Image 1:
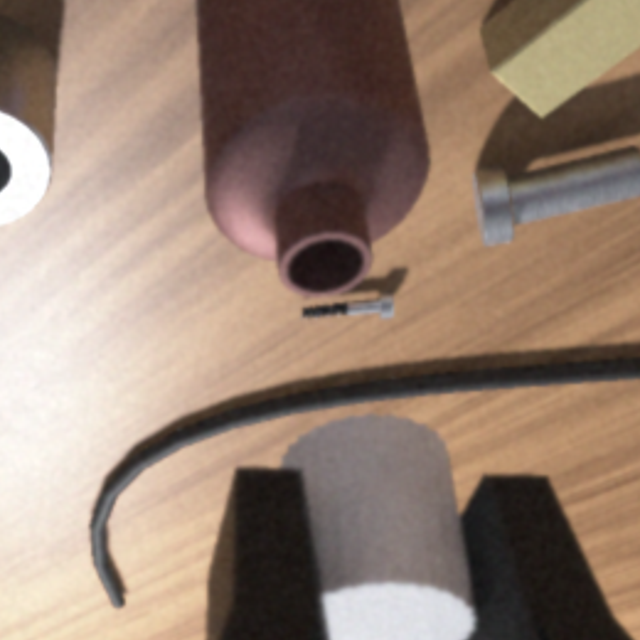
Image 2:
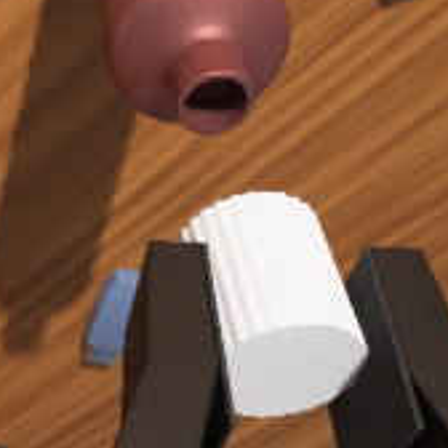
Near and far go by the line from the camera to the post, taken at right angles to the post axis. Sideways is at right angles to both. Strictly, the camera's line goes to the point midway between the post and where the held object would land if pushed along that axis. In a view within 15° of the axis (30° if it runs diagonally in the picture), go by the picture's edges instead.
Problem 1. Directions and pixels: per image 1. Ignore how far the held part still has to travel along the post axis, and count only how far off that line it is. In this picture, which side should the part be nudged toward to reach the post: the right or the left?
It should be nudged toward the left.

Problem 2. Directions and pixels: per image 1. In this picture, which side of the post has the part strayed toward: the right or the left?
It has strayed toward the right.

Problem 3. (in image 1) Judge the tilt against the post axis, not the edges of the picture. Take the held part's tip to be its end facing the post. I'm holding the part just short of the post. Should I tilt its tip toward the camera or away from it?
Toward the camera.

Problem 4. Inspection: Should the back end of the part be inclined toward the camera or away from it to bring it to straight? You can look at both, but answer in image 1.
The back end should be inclined 3° away from the camera.

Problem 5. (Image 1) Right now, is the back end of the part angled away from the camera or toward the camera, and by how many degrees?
Toward the camera, 3 degrees
